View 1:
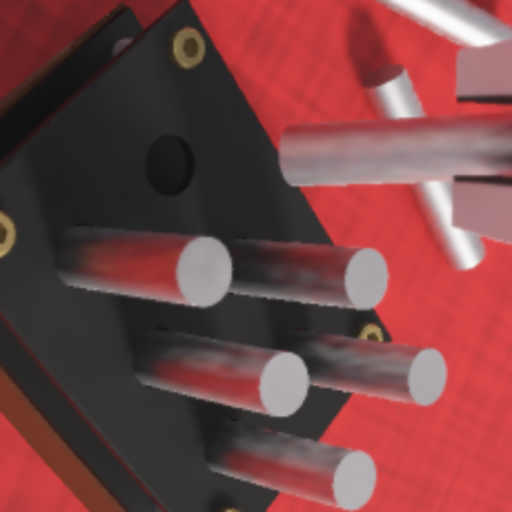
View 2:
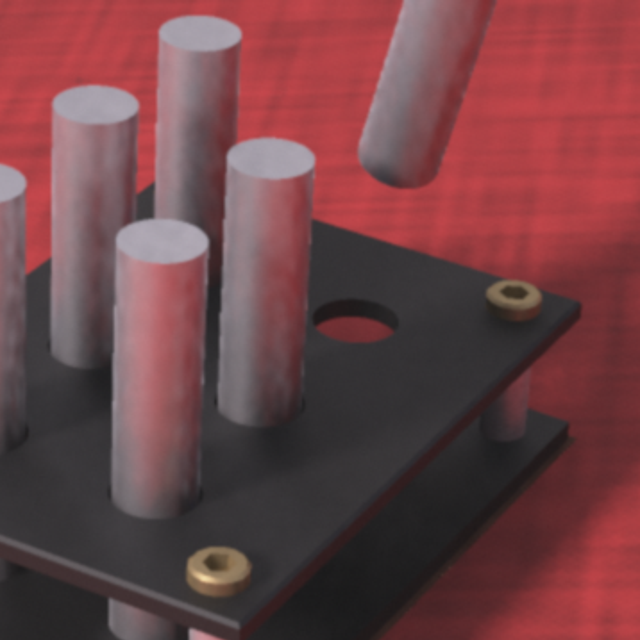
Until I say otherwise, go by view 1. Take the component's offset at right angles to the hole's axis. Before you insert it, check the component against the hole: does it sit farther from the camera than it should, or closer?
Farther

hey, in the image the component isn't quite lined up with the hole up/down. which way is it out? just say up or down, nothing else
up

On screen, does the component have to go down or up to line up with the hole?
Down

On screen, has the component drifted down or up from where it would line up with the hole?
Up

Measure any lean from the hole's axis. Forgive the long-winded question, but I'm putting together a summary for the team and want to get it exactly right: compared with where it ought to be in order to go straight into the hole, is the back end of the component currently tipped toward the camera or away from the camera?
Away

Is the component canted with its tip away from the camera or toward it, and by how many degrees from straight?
Tip toward the camera, 20°

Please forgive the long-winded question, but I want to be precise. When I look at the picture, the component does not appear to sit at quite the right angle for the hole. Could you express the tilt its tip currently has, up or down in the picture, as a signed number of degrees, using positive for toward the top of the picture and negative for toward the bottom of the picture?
-2°
